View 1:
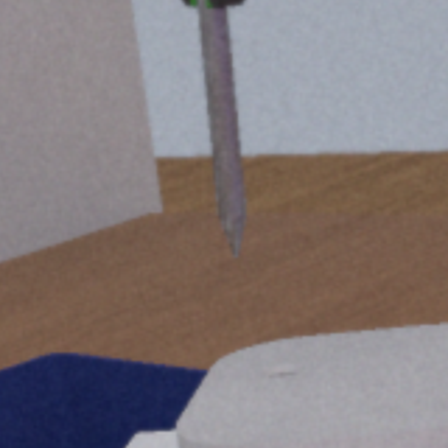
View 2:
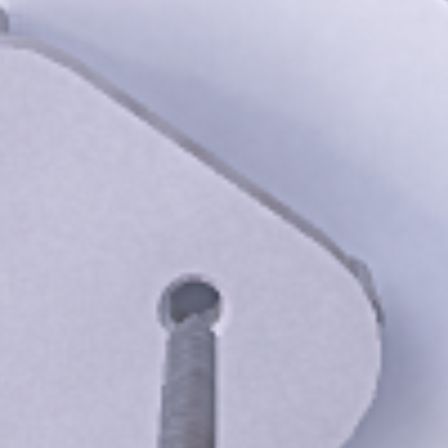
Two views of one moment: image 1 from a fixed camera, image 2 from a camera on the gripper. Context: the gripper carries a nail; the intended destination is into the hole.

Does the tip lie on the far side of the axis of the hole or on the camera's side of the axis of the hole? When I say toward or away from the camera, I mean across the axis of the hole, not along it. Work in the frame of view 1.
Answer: camera's side
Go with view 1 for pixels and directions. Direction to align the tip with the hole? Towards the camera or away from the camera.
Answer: away
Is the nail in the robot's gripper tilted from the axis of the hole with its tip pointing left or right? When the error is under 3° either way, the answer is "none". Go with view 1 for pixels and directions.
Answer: none
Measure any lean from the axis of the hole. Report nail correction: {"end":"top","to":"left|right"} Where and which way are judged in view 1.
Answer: {"end":"top","to":"left"}
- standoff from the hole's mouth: 21 mm
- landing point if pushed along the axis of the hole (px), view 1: (253, 378)
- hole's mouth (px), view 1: (282, 370)
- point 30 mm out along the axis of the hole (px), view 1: (258, 195)
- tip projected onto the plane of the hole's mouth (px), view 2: (193, 258)
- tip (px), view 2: (193, 319)
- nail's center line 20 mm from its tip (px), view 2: (189, 397)
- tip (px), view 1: (236, 256)
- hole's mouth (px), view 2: (195, 309)
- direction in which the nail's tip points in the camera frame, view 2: [0.15, -0.40, 0.90]
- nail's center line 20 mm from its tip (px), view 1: (224, 136)
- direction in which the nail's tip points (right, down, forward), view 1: [0.10, 0.98, 0.19]
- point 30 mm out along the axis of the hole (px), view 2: (196, 407)
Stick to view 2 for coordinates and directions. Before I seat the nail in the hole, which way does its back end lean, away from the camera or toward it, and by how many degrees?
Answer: Away from the camera, by 2.1 degrees.
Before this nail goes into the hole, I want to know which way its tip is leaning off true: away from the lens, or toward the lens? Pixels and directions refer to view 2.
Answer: Toward the lens
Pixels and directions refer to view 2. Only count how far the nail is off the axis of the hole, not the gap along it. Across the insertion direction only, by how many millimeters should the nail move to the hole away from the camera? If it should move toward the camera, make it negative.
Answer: +6 mm
